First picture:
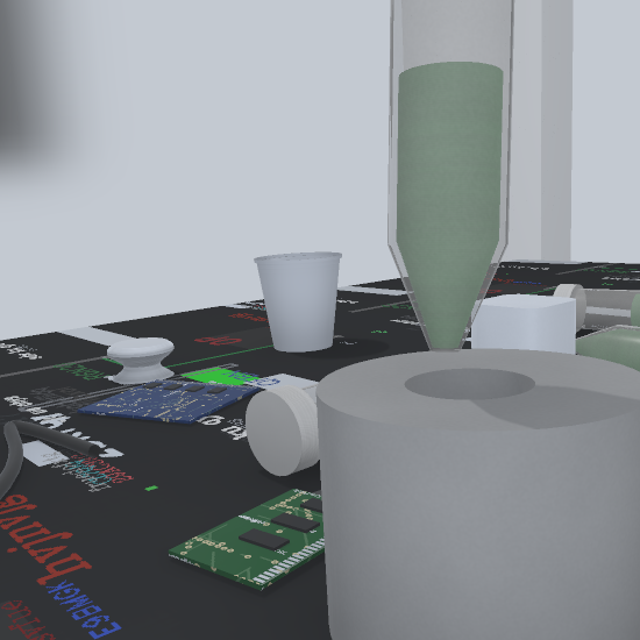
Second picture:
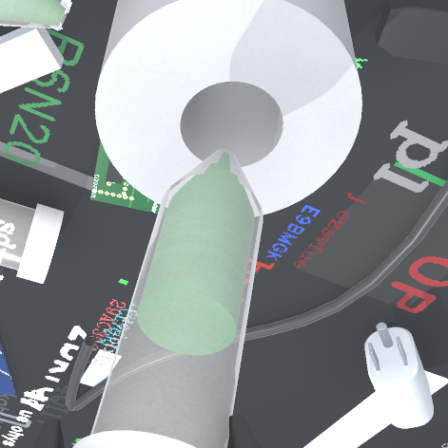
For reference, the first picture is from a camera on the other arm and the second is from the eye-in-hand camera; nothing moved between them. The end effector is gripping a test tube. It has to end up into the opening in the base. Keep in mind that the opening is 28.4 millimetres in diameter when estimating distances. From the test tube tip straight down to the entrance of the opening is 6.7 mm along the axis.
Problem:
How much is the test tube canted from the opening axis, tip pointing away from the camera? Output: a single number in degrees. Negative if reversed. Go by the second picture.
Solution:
0
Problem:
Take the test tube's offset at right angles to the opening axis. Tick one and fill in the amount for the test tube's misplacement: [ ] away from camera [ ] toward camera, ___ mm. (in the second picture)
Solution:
Away from camera, 5.7 mm
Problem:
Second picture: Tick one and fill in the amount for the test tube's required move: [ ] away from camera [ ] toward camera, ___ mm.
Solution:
Toward camera, 5.7 mm
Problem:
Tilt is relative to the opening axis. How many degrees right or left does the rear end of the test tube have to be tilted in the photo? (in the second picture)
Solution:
7° right.
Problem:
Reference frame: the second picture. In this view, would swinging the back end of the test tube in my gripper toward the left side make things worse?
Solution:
Yes
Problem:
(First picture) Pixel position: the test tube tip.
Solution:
(445, 350)
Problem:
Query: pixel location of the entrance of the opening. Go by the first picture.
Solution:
(468, 382)
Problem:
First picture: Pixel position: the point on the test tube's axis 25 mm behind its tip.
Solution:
(447, 239)
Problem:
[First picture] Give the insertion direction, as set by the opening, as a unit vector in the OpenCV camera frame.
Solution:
[0.06, 0.98, 0.20]
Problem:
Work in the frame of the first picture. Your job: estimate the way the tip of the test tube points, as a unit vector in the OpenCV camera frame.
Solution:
[0.00, 1.00, 0.09]
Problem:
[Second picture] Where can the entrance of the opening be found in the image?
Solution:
(231, 127)
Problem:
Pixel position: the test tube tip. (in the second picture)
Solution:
(224, 158)
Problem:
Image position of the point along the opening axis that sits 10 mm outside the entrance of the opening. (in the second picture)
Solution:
(230, 149)
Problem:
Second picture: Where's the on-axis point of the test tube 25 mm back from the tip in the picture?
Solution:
(210, 218)
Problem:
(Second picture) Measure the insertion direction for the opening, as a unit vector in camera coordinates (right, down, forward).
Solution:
[0.07, -0.76, 0.65]
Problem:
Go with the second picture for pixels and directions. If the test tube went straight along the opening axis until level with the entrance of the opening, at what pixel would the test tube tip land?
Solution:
(224, 143)
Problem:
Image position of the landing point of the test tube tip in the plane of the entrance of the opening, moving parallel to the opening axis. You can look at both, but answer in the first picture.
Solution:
(445, 379)
